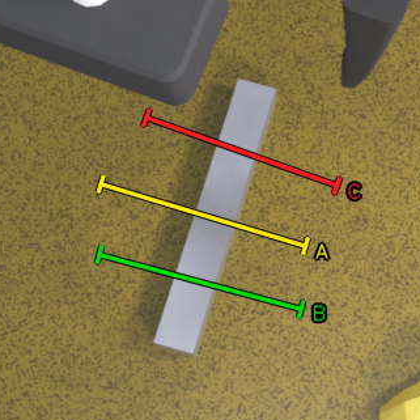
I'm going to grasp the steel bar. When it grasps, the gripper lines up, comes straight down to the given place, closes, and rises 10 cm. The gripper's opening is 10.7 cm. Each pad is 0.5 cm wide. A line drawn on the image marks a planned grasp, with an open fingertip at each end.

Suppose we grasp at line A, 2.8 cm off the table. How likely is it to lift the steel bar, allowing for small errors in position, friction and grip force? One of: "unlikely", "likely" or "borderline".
unlikely
